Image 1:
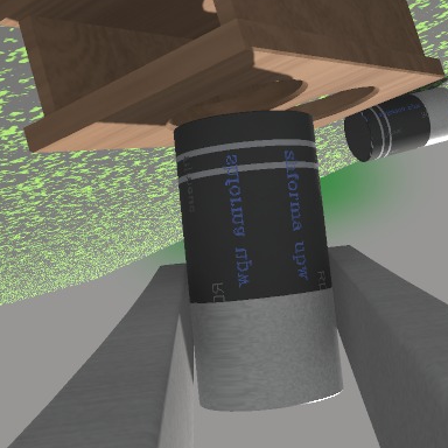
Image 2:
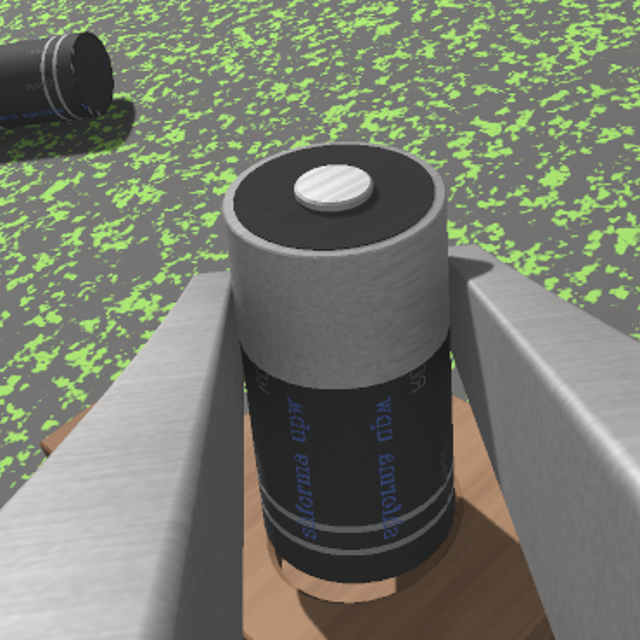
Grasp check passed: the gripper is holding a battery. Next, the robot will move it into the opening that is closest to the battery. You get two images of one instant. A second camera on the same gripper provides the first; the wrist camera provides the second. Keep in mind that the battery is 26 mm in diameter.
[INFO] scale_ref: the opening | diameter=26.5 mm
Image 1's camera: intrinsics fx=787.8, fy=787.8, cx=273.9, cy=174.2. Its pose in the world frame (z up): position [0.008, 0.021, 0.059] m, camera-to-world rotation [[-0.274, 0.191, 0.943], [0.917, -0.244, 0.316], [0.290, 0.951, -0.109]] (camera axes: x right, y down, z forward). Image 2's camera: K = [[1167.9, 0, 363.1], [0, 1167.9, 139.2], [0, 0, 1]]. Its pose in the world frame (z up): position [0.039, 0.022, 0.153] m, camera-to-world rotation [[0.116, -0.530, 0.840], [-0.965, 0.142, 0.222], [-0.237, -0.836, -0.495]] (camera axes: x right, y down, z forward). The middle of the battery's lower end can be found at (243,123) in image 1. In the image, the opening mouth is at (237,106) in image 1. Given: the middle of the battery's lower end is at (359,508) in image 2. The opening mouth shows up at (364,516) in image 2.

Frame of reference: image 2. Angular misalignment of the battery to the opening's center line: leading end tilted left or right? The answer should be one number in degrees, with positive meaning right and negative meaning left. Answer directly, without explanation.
-11

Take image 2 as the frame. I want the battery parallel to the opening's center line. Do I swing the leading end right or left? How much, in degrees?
right, 11 degrees

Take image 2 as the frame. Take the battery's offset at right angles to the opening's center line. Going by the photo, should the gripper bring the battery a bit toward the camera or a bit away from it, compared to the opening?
A bit away from the camera, 2 mm.

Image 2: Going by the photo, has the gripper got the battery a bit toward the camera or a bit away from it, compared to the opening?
A bit toward the camera, 2 mm.
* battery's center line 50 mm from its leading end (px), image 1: (272,396)
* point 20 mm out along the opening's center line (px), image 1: (267,207)
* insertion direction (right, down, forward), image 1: [-0.29, -0.95, 0.11]
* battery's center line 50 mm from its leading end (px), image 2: (334,192)
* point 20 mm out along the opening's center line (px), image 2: (327,412)
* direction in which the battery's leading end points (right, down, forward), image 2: [0.06, 0.88, 0.47]
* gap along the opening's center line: 0.4 cm
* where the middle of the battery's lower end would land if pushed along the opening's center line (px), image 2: (365,527)
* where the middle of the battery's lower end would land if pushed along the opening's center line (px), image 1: (237,104)
